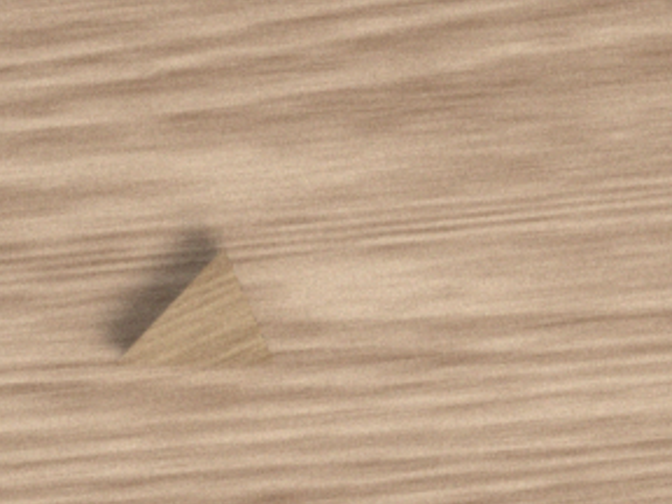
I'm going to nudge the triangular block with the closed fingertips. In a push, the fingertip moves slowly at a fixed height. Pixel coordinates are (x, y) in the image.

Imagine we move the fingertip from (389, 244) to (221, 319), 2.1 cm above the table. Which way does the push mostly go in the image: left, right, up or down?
left

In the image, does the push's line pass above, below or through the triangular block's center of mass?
Through it

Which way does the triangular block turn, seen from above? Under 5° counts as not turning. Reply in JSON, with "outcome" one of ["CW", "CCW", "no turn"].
{"outcome": "no turn"}
